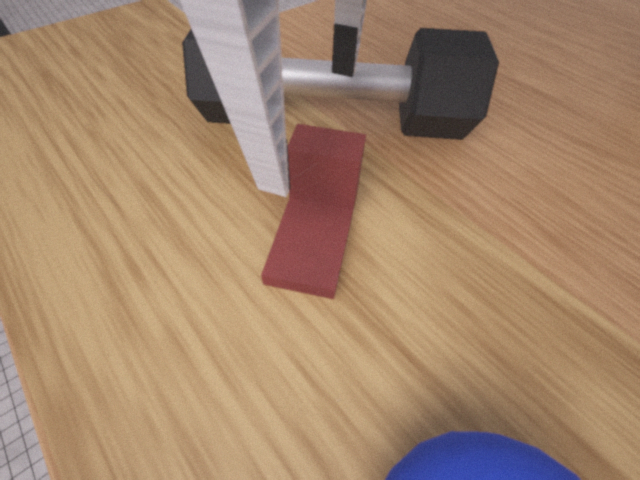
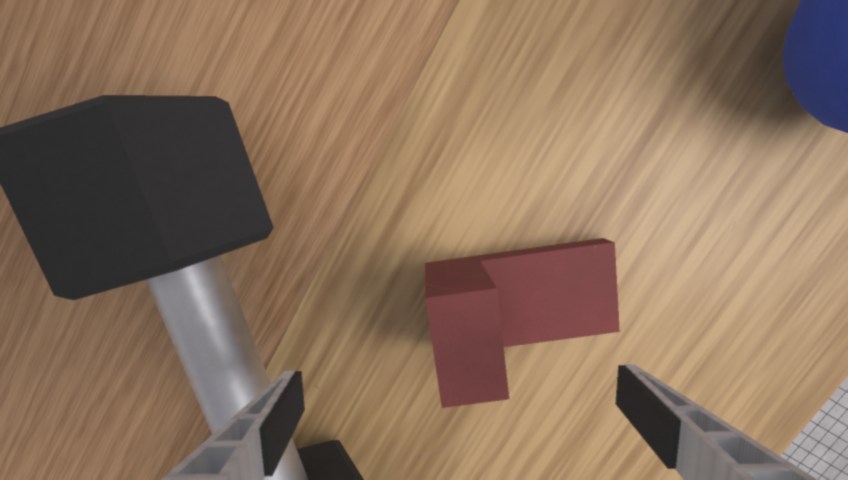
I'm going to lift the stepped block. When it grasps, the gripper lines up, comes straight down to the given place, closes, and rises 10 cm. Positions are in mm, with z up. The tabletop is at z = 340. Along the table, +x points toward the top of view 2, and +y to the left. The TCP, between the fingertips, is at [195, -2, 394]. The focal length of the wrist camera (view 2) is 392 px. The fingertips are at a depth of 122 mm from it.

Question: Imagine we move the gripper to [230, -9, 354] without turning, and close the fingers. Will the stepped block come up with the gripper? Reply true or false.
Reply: false
